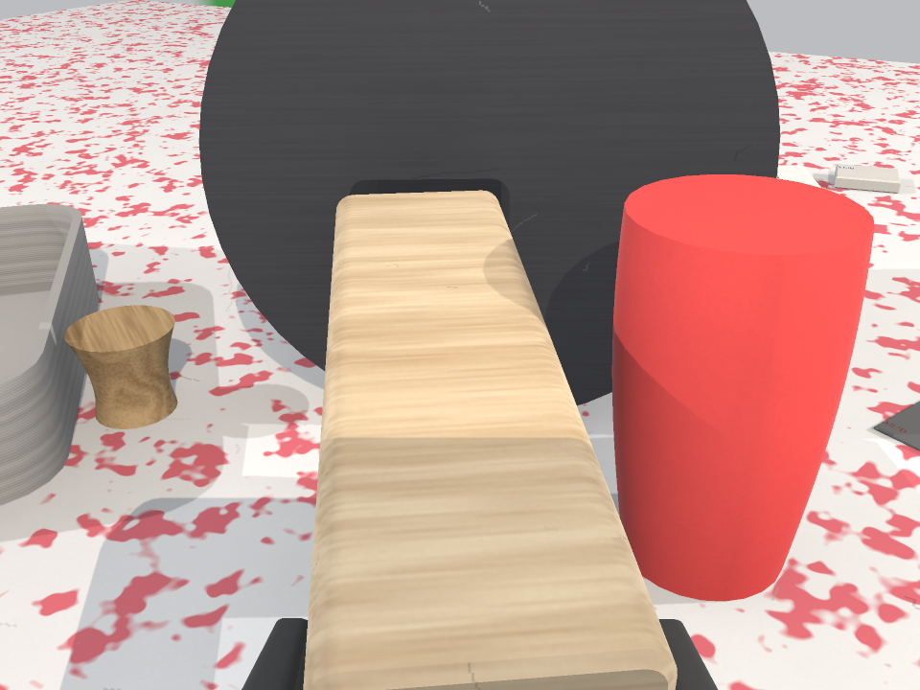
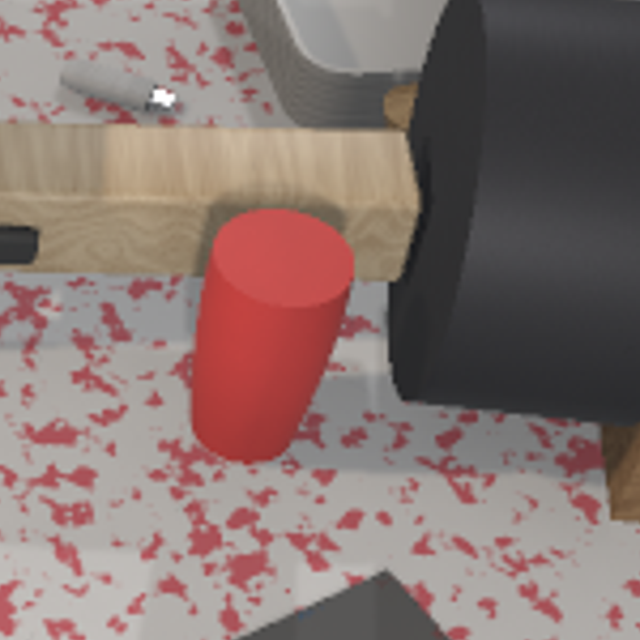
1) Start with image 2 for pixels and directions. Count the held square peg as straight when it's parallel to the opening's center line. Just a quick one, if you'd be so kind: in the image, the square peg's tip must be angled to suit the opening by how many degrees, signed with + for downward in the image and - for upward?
+5°

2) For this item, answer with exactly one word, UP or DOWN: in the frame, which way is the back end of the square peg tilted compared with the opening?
DOWN

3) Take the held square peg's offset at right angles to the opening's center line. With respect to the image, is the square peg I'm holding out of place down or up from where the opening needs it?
up

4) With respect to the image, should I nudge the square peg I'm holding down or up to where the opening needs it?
down

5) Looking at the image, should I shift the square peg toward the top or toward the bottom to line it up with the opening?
Shift it toward the bottom of the image.

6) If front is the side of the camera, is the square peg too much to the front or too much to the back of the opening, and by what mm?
Too much to the back, 2.4 mm.

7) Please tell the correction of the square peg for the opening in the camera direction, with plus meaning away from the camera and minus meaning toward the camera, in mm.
-2.4 mm

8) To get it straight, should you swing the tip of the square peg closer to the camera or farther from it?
closer

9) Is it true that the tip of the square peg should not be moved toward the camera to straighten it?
No

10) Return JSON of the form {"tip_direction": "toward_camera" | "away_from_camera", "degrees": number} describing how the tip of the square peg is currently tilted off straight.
{"tip_direction": "away_from_camera", "degrees": 4}
